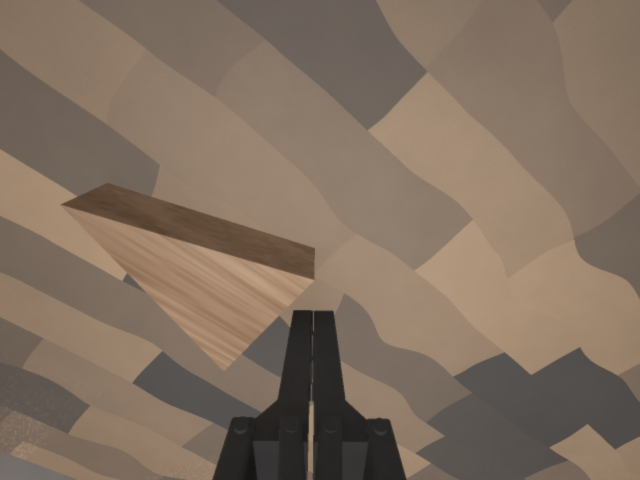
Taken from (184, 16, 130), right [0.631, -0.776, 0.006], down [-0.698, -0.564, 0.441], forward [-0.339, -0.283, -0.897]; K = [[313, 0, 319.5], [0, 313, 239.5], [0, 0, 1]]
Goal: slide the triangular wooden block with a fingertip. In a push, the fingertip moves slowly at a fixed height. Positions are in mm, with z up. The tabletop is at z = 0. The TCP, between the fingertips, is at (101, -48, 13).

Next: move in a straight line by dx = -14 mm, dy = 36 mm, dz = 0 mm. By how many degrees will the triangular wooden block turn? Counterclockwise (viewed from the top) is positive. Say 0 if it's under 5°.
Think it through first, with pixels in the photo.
The push goes from (313, 327) to (233, 308).
In the photo, it goes mostly left.
The center of mass is at (216, 275).
The push's line passes below the center of mass.
Pushing left, below the center of mass, turns it clockwise.
Answer: -16

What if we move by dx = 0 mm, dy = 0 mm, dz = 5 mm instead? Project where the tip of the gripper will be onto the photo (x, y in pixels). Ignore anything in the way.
(312, 335)

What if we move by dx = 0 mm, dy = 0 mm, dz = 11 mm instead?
(312, 344)
